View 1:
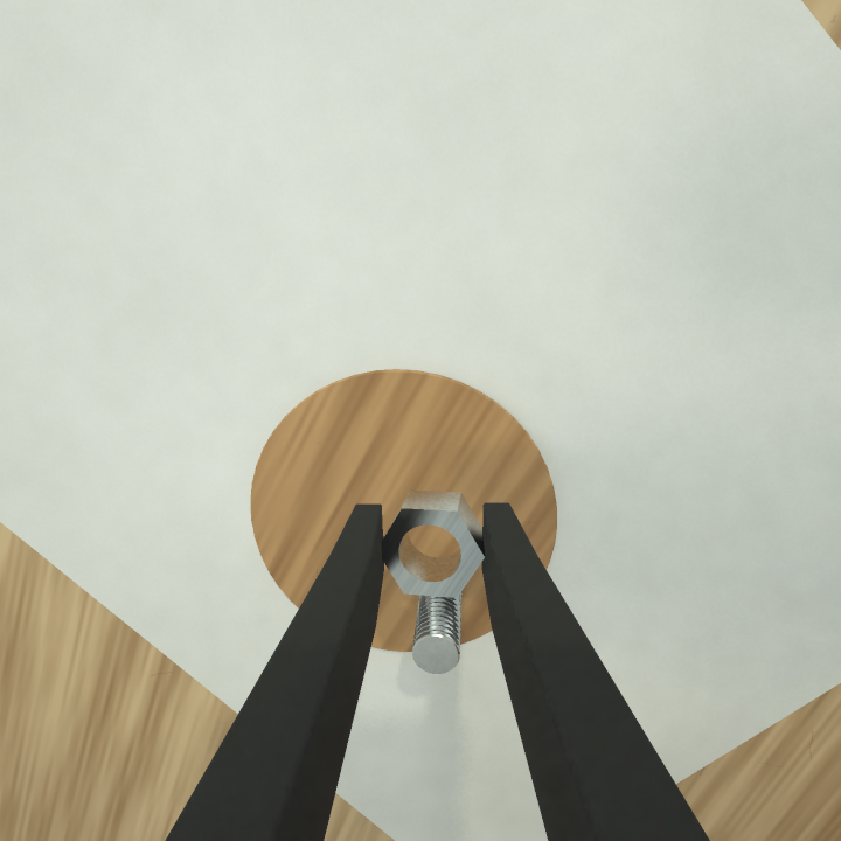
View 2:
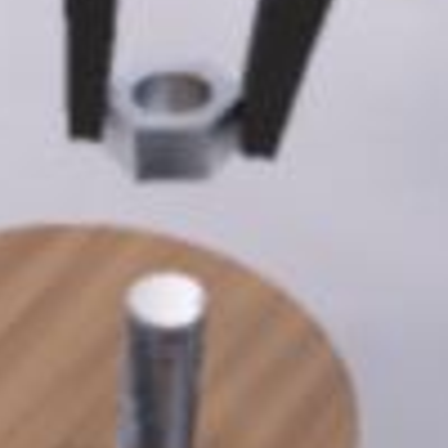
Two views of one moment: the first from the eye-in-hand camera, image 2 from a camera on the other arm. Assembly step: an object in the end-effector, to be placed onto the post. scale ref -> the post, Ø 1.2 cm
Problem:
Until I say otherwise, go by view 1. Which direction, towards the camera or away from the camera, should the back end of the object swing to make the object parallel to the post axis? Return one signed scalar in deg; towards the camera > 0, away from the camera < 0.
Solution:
-1
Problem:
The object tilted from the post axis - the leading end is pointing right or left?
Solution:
right
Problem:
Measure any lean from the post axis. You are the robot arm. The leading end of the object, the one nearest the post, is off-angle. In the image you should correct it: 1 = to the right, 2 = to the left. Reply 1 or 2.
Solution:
2
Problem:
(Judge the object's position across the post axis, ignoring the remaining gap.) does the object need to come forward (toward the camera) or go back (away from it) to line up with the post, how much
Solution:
back, 34.2 mm
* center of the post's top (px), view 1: (435, 655)
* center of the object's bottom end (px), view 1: (436, 531)
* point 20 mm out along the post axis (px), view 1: (430, 722)
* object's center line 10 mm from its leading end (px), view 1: (429, 553)
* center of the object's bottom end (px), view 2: (172, 148)
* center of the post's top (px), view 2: (167, 299)
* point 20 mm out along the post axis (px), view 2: (176, 187)
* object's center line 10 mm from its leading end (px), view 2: (172, 93)
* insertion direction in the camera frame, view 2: [-0.01, 0.73, 0.68]
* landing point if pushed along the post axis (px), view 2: (171, 158)
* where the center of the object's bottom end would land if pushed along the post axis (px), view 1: (436, 527)
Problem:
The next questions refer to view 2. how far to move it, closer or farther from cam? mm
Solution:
closer, 34.3 mm
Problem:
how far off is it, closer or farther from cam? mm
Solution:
farther, 34.3 mm
